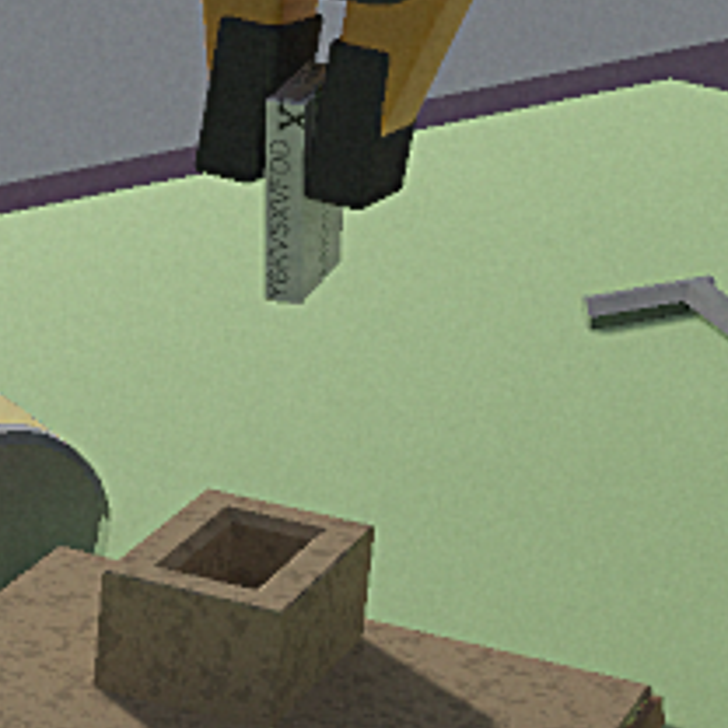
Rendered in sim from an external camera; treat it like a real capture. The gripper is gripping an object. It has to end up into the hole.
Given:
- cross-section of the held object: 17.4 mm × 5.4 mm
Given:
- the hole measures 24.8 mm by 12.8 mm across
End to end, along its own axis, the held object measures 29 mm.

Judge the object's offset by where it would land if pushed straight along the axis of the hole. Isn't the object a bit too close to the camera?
Yes
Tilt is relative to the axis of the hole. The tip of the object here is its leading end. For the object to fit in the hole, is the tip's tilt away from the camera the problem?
Yes
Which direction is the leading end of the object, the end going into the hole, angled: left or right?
right
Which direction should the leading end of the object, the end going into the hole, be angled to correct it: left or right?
left
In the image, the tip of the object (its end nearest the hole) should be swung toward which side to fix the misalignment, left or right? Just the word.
left
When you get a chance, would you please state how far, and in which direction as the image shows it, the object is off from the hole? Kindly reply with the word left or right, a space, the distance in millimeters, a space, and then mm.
right 4.8 mm
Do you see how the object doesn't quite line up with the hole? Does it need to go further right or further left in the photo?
It needs to go further left.
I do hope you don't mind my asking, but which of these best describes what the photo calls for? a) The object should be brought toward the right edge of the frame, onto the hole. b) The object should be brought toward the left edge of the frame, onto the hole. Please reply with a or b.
b
